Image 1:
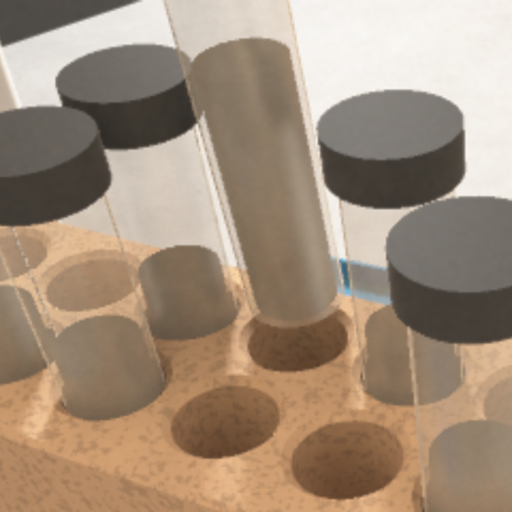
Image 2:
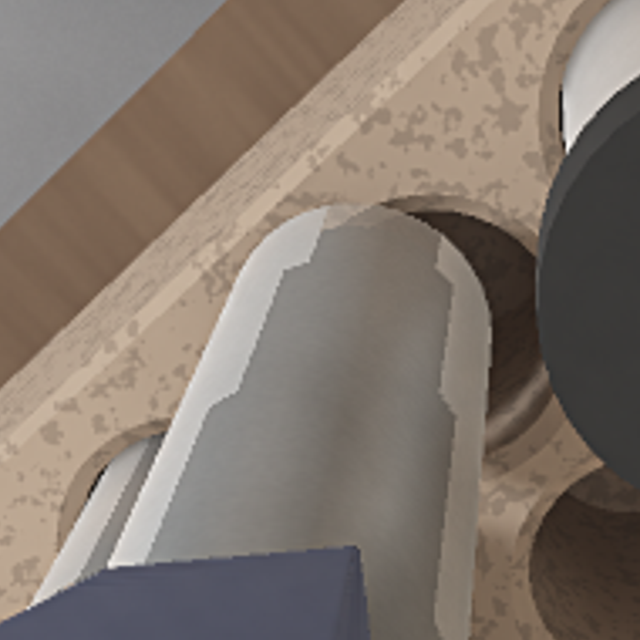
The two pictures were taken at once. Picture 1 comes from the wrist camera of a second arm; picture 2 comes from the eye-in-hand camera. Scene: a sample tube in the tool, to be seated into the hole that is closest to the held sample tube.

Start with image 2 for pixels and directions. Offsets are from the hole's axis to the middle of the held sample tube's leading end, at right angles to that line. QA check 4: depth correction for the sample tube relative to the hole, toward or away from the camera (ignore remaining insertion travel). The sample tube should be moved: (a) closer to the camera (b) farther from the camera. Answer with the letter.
b

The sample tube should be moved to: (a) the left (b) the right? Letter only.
b

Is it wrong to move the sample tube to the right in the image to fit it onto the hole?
No

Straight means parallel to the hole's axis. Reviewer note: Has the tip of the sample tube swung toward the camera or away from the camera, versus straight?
The tip has swung 2° toward the camera.

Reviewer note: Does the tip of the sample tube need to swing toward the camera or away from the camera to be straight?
The tip needs to swing 2° away from the camera.
